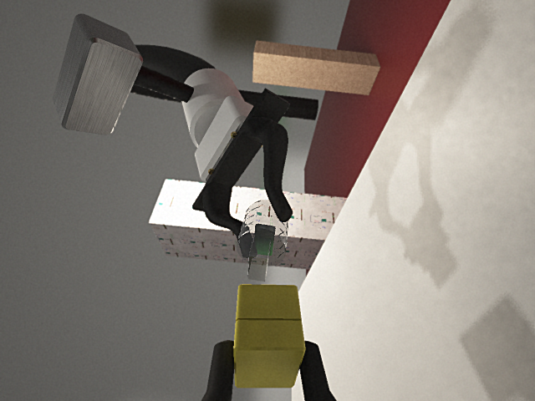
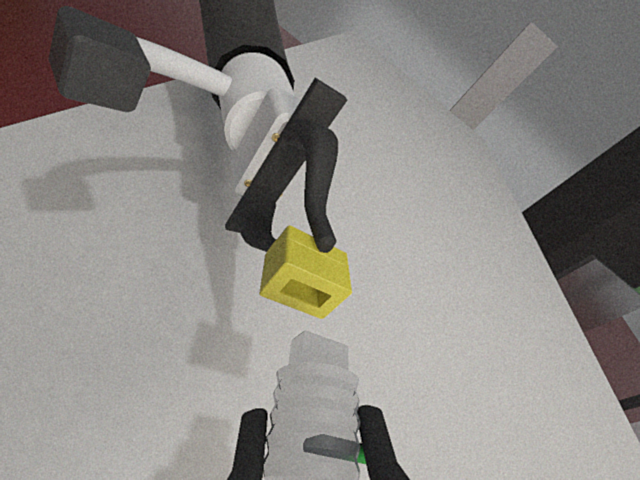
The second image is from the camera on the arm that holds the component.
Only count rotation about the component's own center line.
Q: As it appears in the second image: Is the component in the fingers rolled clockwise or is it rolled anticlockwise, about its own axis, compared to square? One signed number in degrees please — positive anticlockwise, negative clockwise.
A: -29

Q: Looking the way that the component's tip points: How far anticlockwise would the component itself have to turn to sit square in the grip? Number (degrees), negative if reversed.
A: +29

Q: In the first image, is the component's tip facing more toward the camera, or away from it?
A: toward
